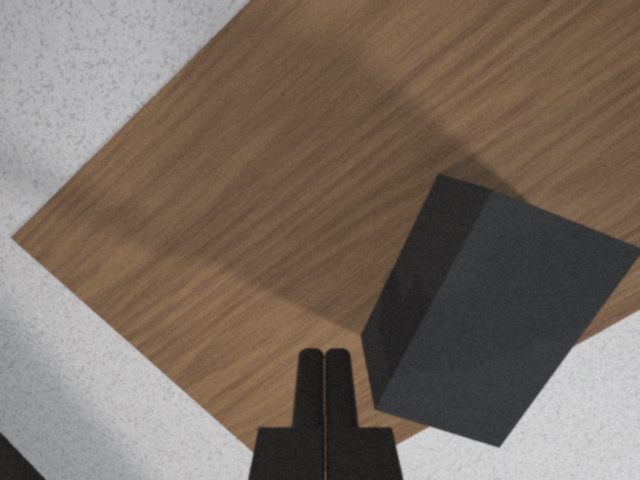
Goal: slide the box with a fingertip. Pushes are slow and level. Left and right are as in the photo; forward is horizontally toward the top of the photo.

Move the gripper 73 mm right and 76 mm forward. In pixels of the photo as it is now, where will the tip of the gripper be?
(495, 205)

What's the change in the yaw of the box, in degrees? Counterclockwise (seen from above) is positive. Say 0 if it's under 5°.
-17

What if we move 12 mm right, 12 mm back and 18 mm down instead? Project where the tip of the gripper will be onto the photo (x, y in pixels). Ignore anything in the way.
(345, 351)
